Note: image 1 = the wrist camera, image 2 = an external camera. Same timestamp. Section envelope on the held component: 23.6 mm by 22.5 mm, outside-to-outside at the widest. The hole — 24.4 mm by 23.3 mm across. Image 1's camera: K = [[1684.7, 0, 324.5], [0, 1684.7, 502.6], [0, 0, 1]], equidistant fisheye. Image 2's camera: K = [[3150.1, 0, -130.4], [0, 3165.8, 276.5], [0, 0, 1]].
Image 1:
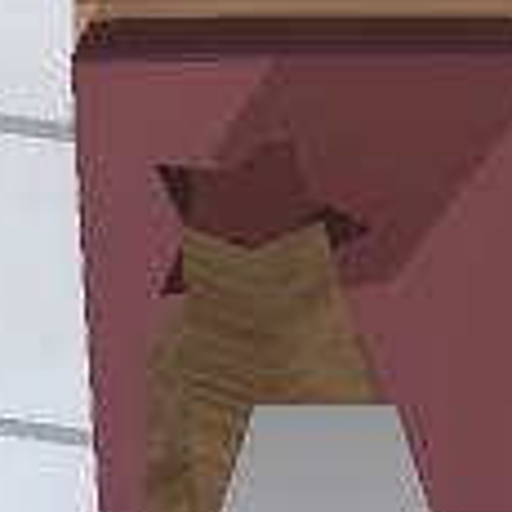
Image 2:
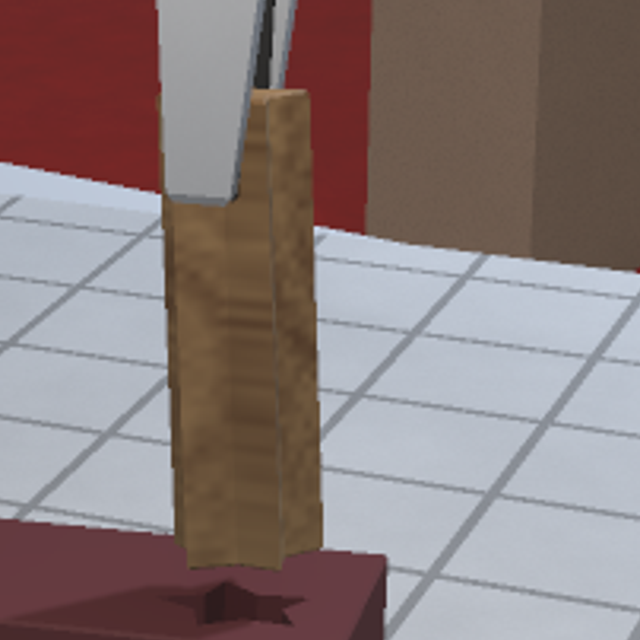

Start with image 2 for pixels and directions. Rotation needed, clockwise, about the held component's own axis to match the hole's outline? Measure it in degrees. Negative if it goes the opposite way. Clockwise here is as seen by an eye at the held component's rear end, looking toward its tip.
-18

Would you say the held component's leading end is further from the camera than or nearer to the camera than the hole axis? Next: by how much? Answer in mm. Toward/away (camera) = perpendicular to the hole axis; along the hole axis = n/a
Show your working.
Image 2: tip at (244, 554), hole at (236, 605)
Image 1: tip at (254, 310), hole at (252, 229)
Let g be the gap along the axis, d the offset away from image 2's camera, and s the offset to the right in image 2
s ≈ 1.0 mm
In image 2 it looks 7.9 mm out along the axis: 0.96 g + 0.29 d = 7.9
In image 1 it looks 8.4 mm out along the axis: 0.34 g + 0.92 d + 0.22 s = 8.4
Solving: g = 6.2 mm, d = 6.6 mm
Answer: 6.6 mm further

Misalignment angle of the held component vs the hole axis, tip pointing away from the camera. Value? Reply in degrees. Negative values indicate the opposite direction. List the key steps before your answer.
If it were straight, the held component would be seen about 74° from end-on
It's seen about 75° from end-on
Its rear end leans 75 - 74 = 1° further from the camera, so its tip points nearer to the camera
Answer: -1
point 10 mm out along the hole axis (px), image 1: (250, 262)
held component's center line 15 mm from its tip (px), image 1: (262, 369)
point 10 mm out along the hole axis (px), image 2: (238, 542)
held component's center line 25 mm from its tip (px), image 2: (239, 397)
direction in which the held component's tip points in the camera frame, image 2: [0.06, 0.98, 0.17]
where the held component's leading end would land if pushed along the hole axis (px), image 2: (243, 592)
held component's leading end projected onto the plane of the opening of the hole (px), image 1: (255, 288)
